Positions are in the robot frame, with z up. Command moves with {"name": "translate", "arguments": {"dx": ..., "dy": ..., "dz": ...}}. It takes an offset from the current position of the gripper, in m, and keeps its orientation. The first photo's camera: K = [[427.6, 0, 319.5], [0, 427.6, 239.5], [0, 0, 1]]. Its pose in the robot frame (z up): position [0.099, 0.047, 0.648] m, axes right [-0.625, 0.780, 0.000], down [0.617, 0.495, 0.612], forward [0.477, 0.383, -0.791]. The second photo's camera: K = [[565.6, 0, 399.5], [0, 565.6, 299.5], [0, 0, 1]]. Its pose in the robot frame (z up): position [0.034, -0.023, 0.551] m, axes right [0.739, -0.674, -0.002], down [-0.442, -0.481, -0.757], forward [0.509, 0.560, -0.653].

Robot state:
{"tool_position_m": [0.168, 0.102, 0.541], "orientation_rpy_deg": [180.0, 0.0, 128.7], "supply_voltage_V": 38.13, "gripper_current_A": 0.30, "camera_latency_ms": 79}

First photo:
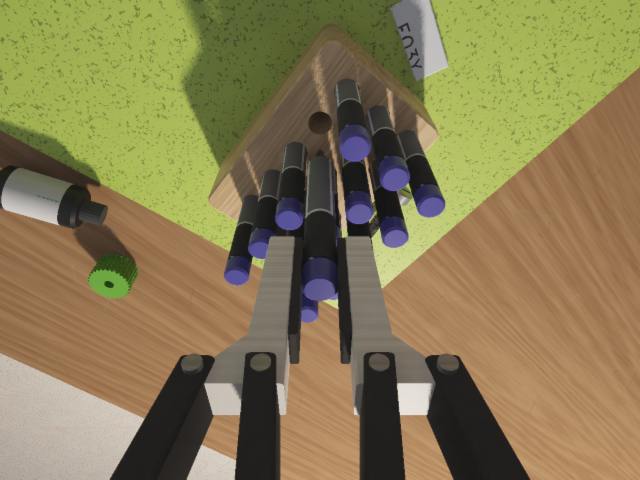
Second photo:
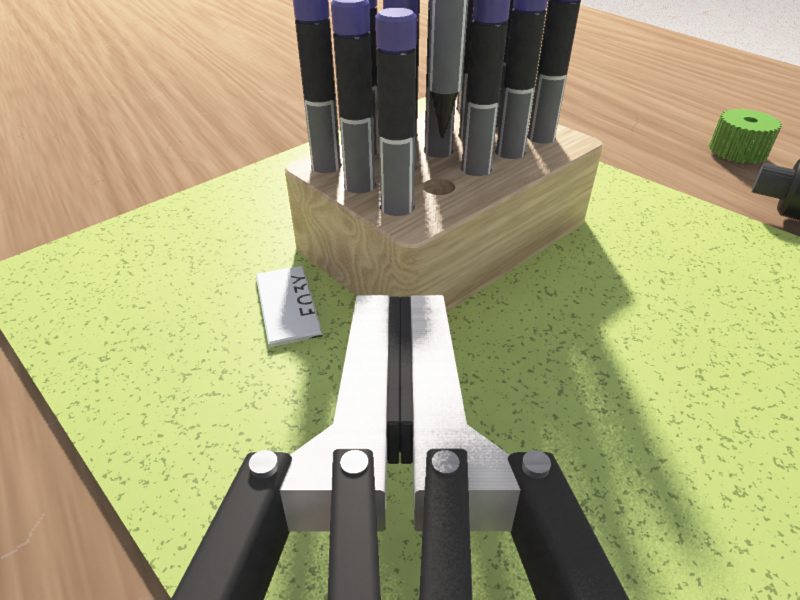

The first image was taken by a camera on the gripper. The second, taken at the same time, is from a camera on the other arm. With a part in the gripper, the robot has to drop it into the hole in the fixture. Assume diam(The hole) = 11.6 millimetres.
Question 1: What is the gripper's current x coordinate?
0.168

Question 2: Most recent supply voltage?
38.13 V

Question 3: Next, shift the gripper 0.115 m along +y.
{"name": "translate", "arguments": {"dx": 0.000, "dy": 0.115, "dz": 0.000}}

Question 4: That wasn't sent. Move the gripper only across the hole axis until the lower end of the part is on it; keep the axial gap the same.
{"name": "translate", "arguments": {"dx": -0.005, "dy": -0.004, "dz": 0.000}}
